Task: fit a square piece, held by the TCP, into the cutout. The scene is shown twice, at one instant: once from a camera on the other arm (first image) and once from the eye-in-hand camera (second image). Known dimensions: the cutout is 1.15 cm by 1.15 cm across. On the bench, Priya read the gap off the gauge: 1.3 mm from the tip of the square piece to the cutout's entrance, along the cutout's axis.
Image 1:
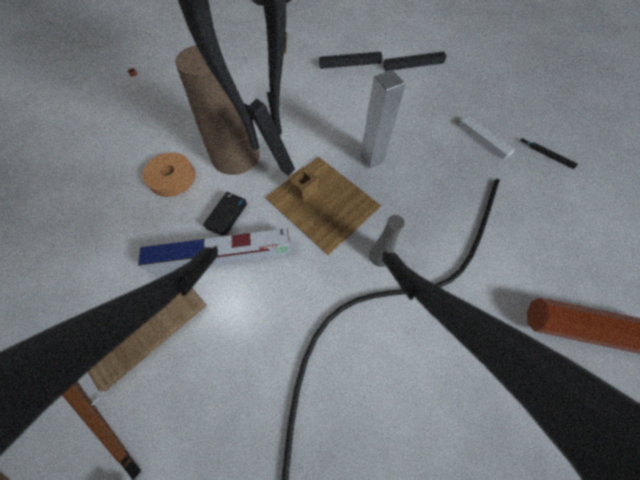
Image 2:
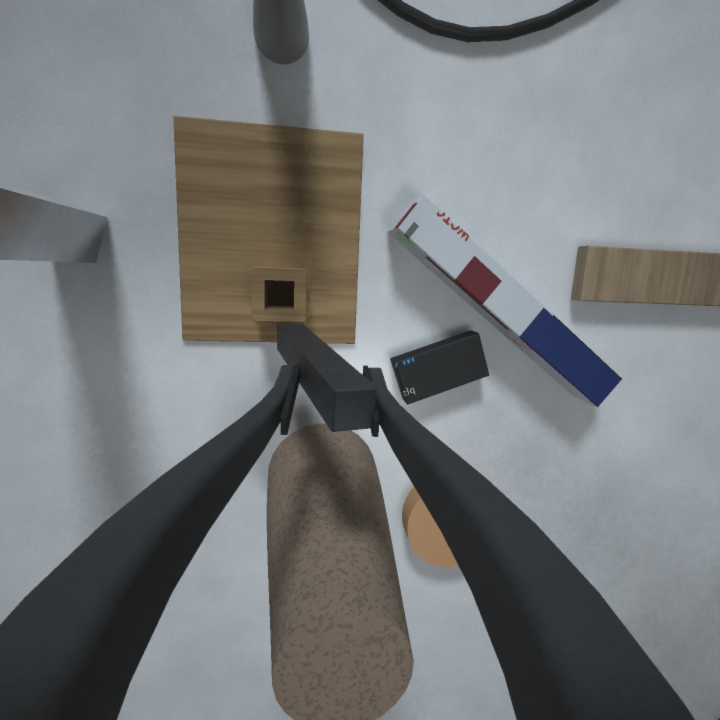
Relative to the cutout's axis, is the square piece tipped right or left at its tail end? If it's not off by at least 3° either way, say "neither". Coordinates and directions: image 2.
Right
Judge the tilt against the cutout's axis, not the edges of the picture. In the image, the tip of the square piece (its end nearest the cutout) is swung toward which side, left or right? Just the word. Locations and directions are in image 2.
left
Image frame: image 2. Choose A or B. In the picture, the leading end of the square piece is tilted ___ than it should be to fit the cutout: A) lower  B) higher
B
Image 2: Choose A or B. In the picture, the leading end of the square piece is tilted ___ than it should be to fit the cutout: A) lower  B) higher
B
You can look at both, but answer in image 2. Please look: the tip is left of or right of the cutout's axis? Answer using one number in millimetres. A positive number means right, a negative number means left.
3.4
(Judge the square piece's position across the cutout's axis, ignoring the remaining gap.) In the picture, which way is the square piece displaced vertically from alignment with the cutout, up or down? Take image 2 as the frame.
Down
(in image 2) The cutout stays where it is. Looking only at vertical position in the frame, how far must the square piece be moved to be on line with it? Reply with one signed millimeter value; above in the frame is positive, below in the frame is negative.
+16.0 mm
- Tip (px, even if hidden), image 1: (288, 170)
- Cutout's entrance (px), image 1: (302, 178)
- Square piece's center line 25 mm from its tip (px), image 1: (280, 154)
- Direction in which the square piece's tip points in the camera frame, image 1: [0.18, 0.32, 0.93]
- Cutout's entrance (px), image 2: (279, 295)
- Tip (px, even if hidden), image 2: (289, 335)
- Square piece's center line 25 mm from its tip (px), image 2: (302, 350)
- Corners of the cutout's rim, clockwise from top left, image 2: (264, 279), (294, 281), (293, 310), (264, 309)
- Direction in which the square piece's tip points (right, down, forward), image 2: [-0.33, -0.25, 0.91]
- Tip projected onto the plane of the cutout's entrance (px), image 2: (289, 335)
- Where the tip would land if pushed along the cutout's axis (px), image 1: (288, 171)
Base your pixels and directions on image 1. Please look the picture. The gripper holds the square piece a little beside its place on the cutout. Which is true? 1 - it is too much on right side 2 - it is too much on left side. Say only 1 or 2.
2
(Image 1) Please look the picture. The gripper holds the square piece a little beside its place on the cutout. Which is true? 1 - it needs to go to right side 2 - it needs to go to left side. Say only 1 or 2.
1
